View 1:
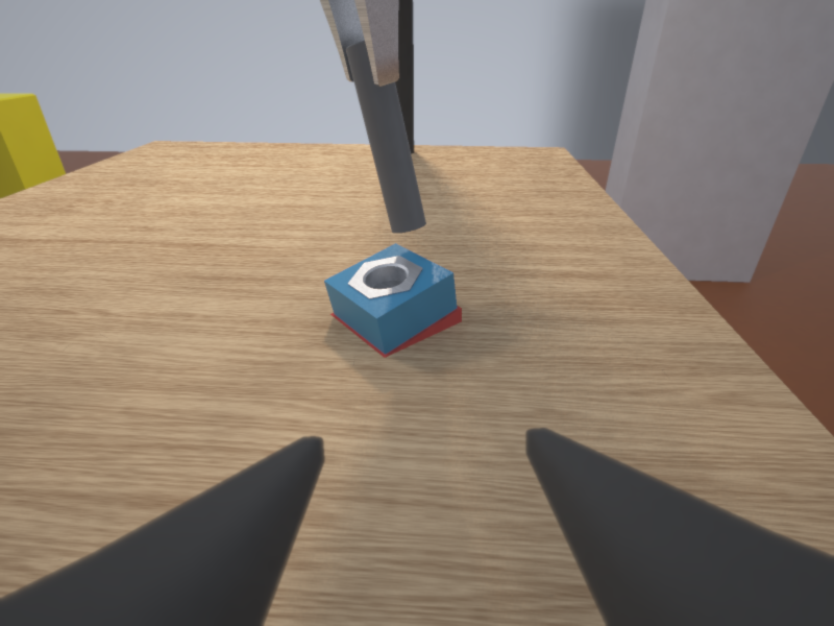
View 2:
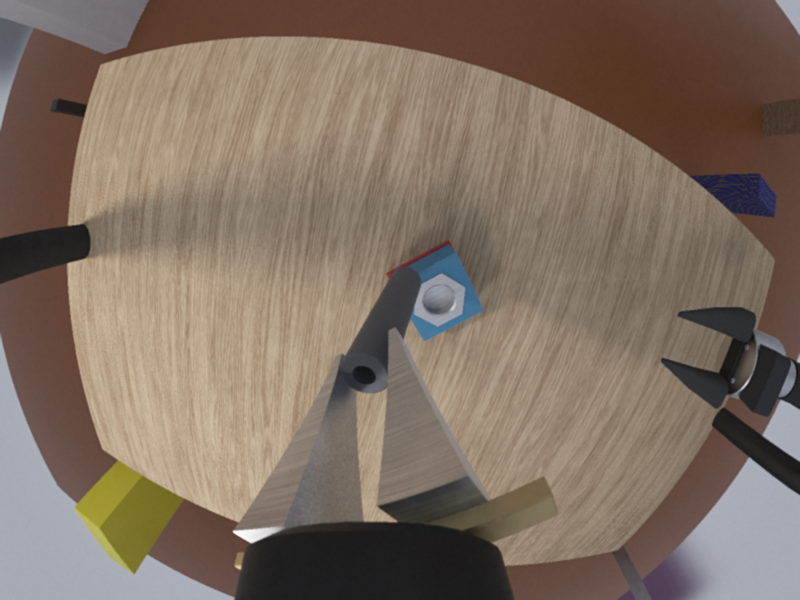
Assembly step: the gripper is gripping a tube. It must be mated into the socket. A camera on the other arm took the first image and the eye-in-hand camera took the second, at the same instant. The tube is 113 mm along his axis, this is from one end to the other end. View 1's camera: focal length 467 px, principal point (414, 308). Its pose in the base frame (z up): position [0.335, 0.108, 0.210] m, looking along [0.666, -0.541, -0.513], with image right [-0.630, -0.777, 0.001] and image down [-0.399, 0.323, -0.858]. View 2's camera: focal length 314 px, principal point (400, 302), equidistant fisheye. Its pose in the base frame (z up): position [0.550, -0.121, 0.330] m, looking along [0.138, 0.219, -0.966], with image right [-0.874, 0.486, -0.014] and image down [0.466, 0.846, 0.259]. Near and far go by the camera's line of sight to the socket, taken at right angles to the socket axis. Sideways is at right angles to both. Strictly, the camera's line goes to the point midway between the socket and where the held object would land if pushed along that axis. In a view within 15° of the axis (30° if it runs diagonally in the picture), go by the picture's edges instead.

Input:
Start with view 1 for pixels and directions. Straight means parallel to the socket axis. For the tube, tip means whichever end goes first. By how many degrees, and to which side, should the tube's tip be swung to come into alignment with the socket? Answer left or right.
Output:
3.8 degrees, left
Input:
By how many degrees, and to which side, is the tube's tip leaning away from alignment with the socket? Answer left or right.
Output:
3.8 degrees, right
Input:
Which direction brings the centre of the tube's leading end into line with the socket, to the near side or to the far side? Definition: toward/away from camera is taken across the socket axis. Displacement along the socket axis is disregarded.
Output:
Near side
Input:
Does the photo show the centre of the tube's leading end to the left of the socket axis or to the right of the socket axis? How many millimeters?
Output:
21.1 mm right
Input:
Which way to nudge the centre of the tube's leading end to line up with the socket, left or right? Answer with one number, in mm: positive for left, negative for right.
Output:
21.1
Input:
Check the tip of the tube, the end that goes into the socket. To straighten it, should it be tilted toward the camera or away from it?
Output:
Away from it
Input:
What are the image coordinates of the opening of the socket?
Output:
(385, 275)
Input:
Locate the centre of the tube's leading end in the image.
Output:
(409, 227)
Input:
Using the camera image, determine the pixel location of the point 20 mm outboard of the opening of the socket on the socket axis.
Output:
(380, 248)
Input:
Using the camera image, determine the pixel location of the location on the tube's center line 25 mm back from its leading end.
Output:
(400, 191)
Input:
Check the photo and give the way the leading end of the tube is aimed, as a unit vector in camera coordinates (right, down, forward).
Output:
[0.22, 0.90, 0.38]
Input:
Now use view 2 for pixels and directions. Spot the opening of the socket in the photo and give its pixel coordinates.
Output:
(439, 300)
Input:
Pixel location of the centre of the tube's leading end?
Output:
(405, 281)
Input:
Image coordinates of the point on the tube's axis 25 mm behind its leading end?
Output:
(399, 295)
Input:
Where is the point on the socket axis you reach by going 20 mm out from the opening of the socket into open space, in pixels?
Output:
(444, 310)
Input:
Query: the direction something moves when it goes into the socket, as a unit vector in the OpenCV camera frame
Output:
[-0.07, -0.40, 0.91]
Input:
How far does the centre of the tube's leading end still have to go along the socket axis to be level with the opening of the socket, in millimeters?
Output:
14.7 mm
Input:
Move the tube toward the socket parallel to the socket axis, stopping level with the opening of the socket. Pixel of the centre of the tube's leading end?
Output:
(404, 275)
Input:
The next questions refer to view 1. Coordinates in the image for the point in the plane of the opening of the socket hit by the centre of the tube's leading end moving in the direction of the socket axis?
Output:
(412, 246)
